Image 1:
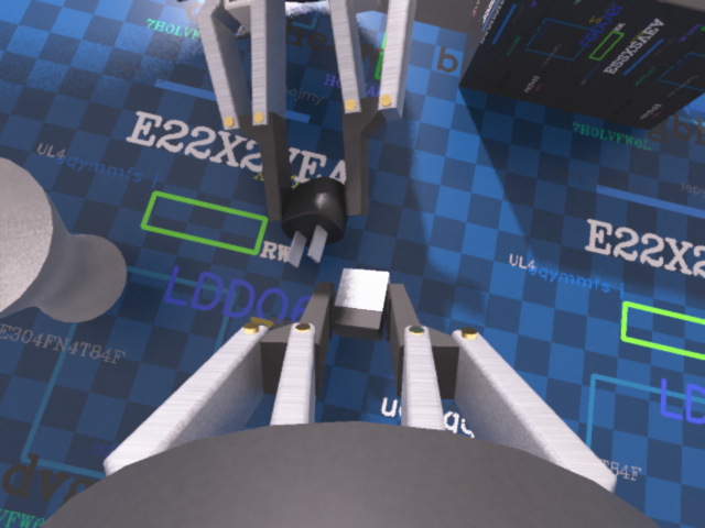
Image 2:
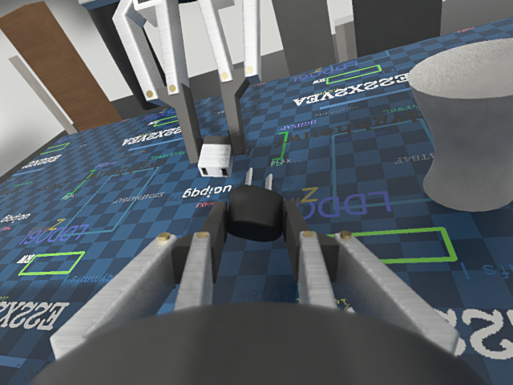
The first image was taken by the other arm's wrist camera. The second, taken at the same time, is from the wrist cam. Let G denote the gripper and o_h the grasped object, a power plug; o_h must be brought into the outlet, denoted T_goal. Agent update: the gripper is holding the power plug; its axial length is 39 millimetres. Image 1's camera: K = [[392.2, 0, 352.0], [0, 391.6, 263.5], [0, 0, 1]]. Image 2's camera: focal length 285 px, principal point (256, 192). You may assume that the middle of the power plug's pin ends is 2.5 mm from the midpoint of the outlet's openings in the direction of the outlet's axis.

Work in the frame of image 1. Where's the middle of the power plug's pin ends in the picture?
(302, 261)
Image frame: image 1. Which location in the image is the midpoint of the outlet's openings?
(367, 277)
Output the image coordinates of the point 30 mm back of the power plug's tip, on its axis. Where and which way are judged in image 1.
(318, 209)
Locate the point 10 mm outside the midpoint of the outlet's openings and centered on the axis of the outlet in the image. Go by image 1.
(371, 258)
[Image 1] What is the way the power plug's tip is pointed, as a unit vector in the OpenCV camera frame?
[-0.19, 0.83, -0.52]
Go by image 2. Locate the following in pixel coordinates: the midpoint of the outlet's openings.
(214, 171)
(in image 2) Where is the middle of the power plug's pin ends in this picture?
(259, 173)
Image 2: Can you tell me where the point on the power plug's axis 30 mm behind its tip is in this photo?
(255, 218)
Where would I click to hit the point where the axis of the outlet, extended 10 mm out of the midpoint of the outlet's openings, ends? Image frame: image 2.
(211, 185)
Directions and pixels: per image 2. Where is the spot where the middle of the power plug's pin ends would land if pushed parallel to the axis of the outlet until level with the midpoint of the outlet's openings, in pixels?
(259, 169)
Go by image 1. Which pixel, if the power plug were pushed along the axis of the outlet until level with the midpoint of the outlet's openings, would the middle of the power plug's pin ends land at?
(300, 266)
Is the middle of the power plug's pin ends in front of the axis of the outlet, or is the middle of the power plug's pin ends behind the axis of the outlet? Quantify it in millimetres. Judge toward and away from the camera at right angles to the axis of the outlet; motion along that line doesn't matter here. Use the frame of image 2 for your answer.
in front, 10 mm
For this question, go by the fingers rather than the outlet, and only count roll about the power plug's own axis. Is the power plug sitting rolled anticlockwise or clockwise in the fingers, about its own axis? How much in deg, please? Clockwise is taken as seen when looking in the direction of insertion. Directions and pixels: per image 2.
clockwise, 22 degrees
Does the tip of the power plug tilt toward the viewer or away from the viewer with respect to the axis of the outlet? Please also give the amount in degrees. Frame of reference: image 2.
0 degrees
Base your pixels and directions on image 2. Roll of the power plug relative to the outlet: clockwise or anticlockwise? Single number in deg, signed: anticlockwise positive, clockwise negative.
-26
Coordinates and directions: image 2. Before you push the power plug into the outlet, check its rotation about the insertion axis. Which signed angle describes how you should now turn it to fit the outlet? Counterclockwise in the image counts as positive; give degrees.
+26°
